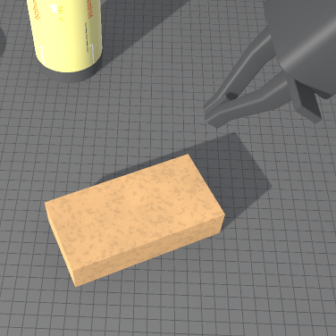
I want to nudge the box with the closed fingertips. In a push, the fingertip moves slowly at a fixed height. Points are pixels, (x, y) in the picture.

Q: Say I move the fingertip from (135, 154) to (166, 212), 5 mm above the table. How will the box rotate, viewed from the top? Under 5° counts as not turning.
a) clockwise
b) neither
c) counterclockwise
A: a
